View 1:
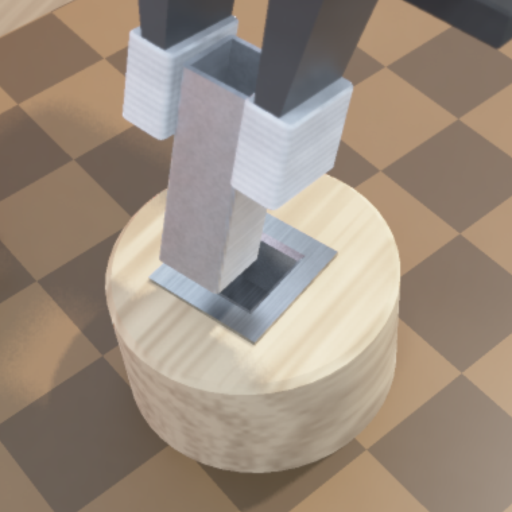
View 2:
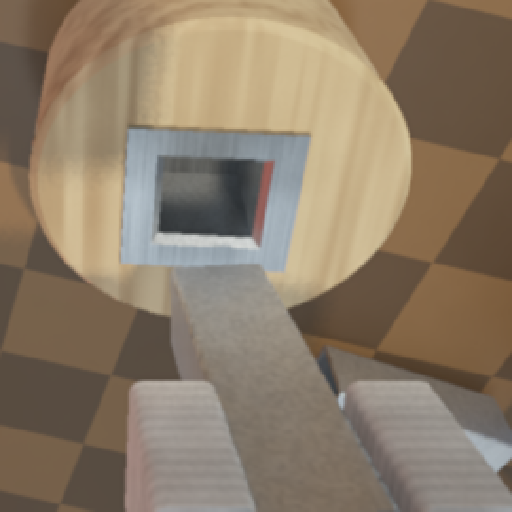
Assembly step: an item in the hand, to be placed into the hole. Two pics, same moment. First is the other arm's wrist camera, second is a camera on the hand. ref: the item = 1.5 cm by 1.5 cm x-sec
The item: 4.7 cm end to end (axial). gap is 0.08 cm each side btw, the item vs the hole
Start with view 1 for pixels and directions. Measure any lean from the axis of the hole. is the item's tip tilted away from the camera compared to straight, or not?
no
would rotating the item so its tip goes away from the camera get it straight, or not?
yes
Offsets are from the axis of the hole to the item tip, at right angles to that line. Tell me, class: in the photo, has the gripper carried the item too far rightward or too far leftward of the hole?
It has carried it too far leftward.
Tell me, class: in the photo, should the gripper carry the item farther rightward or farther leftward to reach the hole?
It should carry it farther rightward.
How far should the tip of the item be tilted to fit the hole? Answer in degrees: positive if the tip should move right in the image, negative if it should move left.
+13°
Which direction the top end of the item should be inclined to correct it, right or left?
It should be inclined to the left.
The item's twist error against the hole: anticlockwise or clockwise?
The twist error is anticlockwise.
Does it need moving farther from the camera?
Yes.
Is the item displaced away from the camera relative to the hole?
No
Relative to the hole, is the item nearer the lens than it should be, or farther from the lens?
Nearer
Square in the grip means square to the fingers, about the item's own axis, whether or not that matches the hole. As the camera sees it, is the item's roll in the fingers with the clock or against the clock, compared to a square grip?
against the clock
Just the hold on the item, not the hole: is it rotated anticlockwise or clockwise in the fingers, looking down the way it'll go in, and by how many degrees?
Anticlockwise, 3°
